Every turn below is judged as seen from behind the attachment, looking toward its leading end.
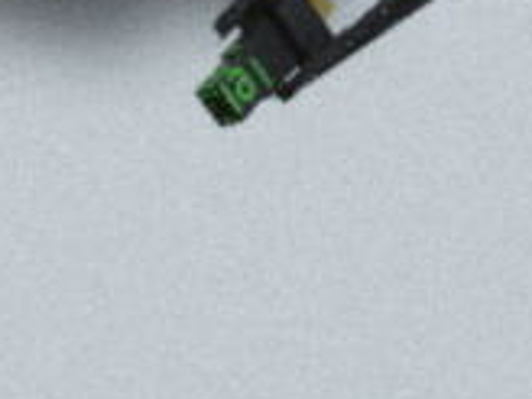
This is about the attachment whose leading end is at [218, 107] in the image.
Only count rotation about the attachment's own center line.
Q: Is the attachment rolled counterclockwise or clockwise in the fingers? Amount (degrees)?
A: counterclockwise, 20°
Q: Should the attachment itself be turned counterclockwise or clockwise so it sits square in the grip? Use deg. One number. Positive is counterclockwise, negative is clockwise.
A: -20
